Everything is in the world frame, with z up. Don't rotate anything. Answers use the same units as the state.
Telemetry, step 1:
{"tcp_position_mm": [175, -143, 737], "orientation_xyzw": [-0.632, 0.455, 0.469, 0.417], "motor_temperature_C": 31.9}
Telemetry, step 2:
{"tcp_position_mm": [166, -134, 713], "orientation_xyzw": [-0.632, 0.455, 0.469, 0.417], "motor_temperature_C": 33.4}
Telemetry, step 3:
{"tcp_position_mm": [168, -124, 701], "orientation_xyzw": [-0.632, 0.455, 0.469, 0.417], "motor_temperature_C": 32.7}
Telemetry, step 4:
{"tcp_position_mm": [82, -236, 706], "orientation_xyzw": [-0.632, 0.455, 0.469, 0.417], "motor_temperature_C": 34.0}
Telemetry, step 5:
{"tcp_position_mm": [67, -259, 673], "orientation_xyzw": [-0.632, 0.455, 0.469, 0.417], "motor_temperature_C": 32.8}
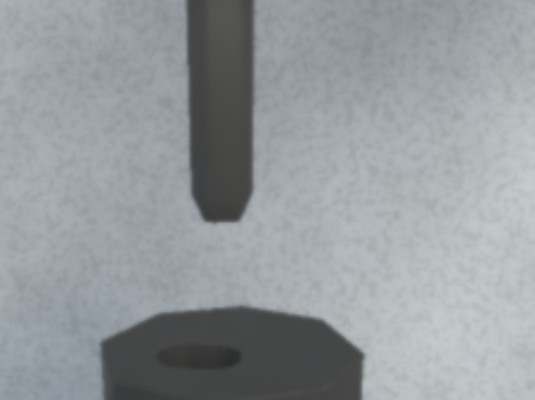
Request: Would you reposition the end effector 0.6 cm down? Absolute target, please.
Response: [67, -259, 667]
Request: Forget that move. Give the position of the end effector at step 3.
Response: [168, -124, 701]
